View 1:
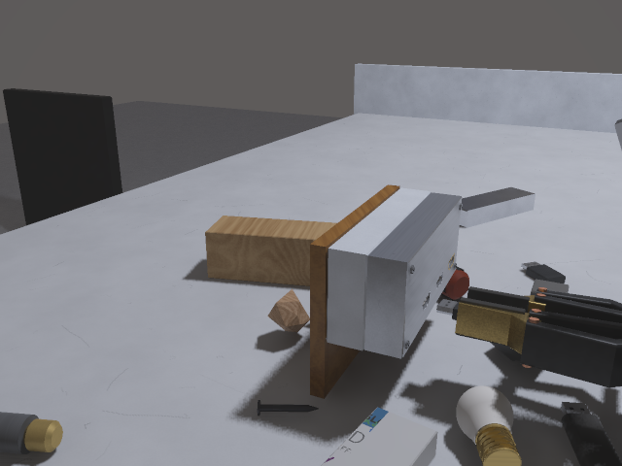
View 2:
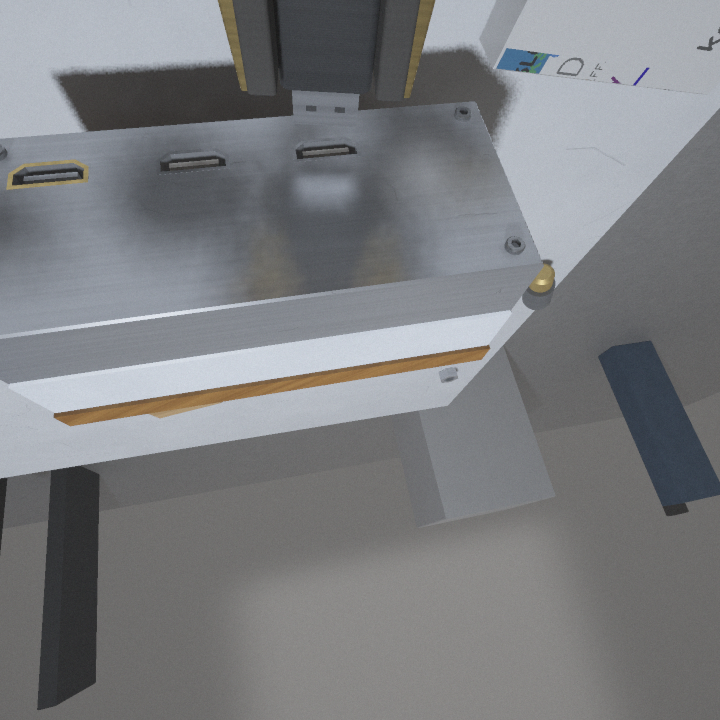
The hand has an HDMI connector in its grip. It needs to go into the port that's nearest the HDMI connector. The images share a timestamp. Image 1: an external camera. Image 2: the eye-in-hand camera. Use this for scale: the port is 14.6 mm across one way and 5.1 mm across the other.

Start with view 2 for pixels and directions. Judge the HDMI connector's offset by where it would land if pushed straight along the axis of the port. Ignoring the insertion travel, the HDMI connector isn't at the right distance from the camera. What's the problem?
It's too far from the camera.
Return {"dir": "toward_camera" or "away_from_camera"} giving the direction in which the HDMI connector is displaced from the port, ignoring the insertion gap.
{"dir": "away_from_camera"}
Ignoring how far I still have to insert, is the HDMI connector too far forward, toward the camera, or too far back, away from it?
It's too far back.
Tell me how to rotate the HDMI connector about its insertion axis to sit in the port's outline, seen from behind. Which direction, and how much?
Counterclockwise, 10 degrees
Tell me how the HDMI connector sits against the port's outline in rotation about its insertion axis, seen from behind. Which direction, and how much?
Clockwise, 10 degrees
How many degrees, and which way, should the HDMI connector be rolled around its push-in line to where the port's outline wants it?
10° counterclockwise.
